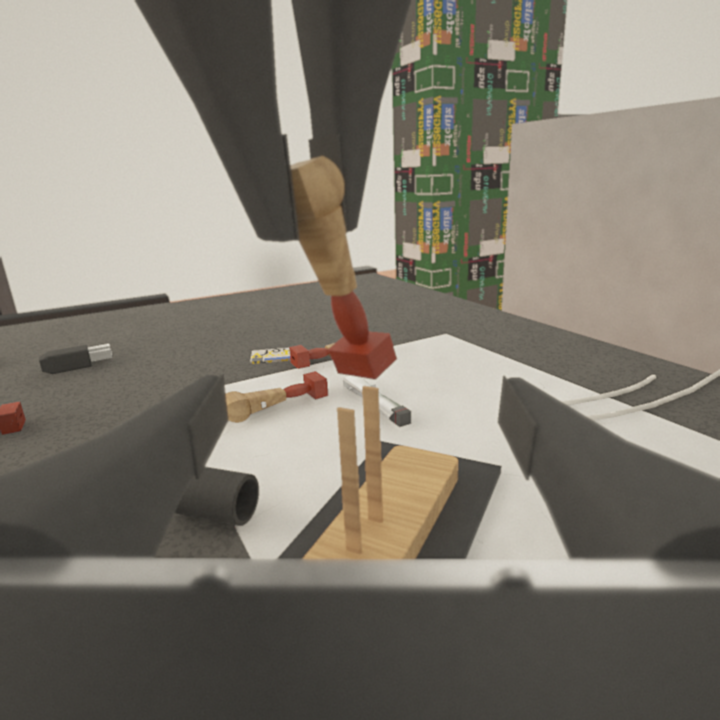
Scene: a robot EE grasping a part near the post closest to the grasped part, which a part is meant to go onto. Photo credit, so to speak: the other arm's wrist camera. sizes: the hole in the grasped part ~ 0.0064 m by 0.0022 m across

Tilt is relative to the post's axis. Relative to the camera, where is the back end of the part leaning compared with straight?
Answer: Toward the camera
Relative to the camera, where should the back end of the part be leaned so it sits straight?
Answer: Away from the camera
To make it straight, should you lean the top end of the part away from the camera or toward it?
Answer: away
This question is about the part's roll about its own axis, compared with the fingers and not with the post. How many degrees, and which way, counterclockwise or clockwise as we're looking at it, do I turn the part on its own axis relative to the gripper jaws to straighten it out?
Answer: 8.4 degrees clockwise
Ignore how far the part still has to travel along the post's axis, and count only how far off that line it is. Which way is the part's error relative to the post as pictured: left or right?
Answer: Left
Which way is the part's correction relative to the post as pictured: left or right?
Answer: Right
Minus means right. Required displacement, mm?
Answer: -0.7 mm
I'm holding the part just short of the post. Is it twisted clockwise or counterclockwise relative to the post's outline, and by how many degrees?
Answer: Clockwise, 13.7 degrees.
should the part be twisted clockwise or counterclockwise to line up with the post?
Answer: counterclockwise
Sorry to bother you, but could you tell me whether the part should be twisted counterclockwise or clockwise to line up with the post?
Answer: Counterclockwise
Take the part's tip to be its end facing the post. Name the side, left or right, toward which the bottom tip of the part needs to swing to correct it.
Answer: left
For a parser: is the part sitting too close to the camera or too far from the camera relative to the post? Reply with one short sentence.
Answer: It is too close to the camera.
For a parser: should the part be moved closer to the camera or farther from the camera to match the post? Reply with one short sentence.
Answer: It should be moved farther from the camera.
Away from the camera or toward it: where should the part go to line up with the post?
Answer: Away from it
